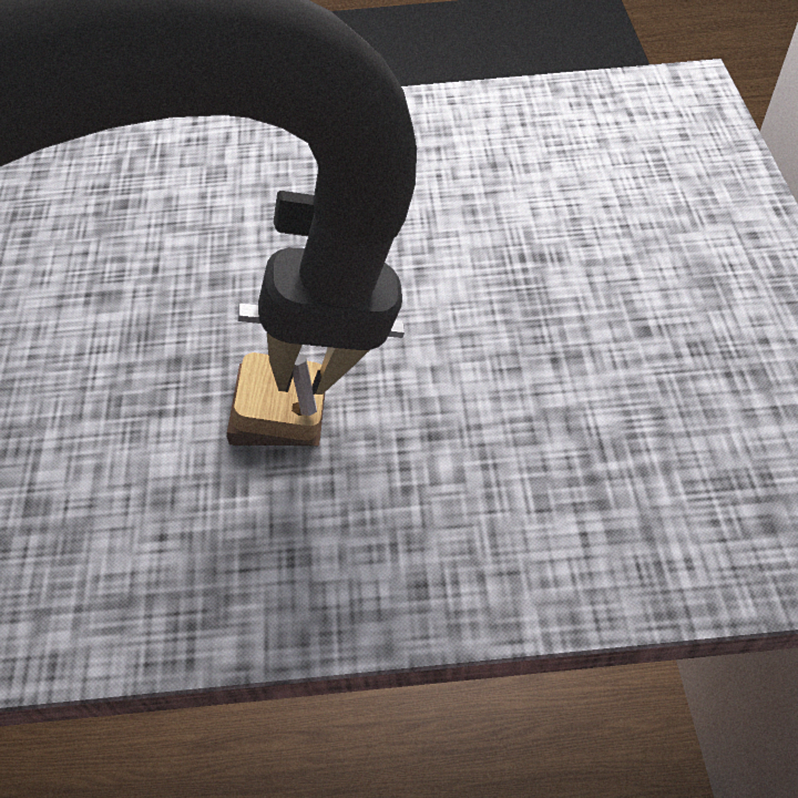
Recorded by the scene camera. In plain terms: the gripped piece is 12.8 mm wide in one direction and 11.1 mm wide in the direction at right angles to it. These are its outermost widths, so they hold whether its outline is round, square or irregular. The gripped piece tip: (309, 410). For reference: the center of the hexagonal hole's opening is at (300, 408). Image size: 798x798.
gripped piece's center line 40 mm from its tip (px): (299, 367)
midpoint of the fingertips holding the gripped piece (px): (300, 388)
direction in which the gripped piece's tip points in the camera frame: [0.09, 0.73, 0.68]
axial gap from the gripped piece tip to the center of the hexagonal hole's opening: 6.1 mm
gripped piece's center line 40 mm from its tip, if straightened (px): (316, 376)
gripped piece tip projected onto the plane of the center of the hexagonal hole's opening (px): (307, 414)
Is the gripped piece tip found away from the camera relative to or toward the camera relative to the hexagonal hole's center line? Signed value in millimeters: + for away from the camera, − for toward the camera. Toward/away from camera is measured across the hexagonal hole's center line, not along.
-3.9
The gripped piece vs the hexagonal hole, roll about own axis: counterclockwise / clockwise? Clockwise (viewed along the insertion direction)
counterclockwise
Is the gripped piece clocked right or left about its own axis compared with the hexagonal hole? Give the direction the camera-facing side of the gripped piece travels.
right
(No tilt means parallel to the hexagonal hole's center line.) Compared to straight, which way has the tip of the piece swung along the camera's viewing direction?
Toward the camera
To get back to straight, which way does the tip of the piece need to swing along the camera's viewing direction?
Away from the camera
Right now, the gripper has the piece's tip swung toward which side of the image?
Right
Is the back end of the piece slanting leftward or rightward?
It slants leftward.
